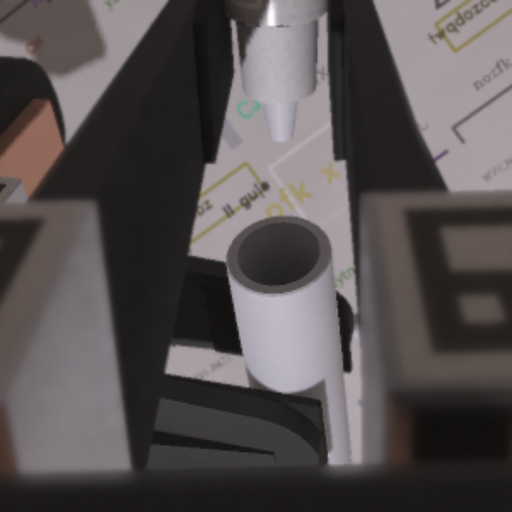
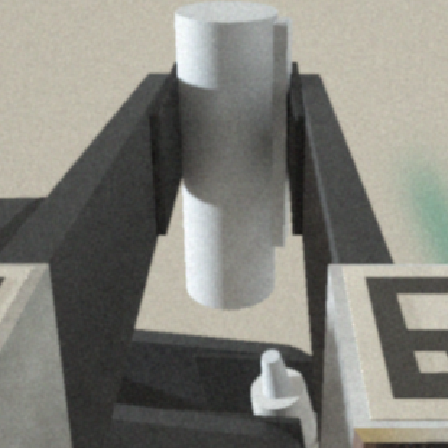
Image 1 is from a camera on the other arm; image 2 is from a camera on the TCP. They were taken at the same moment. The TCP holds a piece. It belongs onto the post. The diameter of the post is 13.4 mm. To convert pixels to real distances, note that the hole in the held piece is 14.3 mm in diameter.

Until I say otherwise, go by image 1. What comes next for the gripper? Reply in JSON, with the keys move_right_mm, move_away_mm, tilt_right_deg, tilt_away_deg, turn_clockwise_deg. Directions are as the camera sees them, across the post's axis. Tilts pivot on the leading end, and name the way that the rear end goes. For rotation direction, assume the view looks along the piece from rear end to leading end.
{"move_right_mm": 1.2, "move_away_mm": 4.5, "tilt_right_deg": -4, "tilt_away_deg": -10, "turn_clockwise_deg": 0}
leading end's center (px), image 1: [278, 252]
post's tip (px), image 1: [281, 135]
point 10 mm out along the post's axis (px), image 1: [283, 187]
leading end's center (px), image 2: [231, 284]
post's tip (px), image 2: [270, 356]
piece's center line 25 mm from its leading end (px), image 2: [229, 174]
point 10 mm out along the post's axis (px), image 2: [262, 319]
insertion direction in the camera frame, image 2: [0.17, 0.91, 0.37]
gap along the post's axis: 19.9 mm
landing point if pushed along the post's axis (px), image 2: [249, 359]
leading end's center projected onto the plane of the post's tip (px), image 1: [274, 149]
